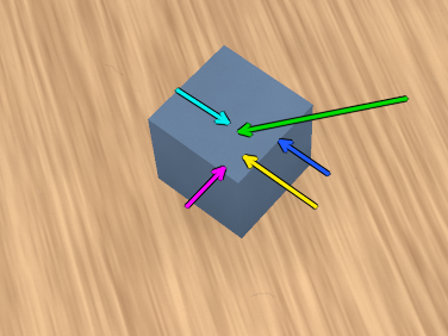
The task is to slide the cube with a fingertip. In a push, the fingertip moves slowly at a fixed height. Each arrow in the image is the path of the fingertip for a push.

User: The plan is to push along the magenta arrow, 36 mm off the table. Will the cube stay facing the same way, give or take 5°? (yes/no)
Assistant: no
